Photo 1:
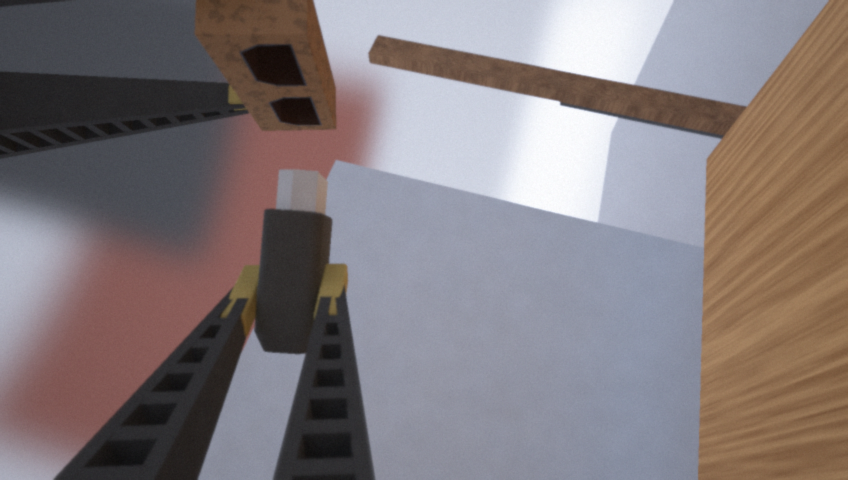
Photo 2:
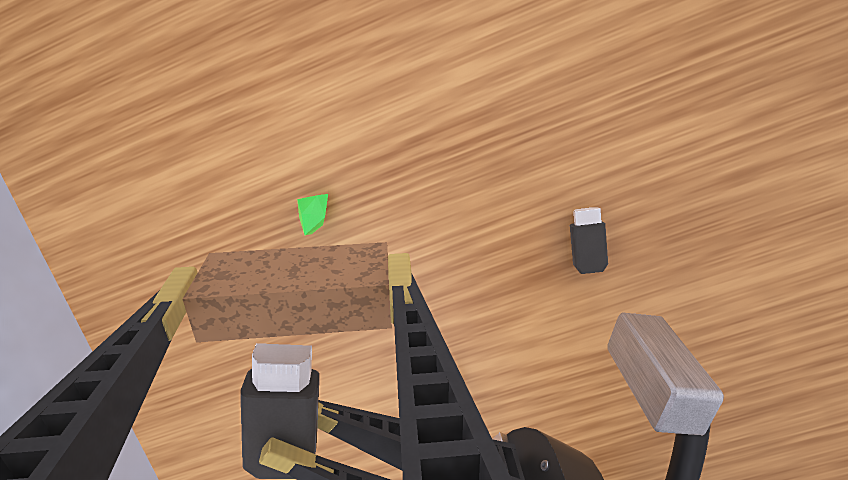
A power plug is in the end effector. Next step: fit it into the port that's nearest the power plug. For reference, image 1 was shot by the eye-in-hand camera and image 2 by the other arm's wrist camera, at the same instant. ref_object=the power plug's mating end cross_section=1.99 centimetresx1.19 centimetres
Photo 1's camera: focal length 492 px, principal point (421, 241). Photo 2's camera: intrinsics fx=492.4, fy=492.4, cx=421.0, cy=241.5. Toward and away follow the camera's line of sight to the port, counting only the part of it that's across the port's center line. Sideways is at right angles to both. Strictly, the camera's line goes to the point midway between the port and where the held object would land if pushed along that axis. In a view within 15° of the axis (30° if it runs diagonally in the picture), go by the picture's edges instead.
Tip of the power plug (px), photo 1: (304, 174)
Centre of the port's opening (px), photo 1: (295, 112)
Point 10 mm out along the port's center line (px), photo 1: (295, 142)
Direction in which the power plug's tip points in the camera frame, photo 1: [0.08, -1.00, 0.02]
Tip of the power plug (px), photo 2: (281, 353)
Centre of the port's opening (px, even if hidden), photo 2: (258, 309)
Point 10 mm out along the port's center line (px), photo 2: (263, 333)
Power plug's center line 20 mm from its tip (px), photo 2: (281, 399)
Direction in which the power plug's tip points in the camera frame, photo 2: [0.11, -0.92, -0.37]
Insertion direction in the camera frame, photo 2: [-0.02, -0.87, -0.48]
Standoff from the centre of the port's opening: 21.9 mm
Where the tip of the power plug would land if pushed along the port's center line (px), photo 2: (271, 303)
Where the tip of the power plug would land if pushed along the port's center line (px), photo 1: (303, 107)
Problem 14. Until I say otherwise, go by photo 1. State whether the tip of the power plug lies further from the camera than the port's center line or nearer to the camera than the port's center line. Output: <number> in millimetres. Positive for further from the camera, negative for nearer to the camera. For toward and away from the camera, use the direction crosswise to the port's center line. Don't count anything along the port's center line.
-4.1
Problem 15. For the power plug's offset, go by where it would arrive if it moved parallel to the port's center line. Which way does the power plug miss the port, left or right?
right
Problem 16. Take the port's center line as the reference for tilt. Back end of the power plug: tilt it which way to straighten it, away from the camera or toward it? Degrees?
Toward the camera, 9°
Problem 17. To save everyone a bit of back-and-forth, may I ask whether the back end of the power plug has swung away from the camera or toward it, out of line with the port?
Away
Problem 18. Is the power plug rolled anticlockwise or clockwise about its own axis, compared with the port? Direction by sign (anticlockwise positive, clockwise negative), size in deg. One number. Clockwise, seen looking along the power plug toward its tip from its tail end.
0
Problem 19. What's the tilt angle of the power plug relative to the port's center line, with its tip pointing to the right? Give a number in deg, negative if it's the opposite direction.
5
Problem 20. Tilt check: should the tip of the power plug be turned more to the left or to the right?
left
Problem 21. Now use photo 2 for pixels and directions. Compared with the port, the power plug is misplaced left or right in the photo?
Right
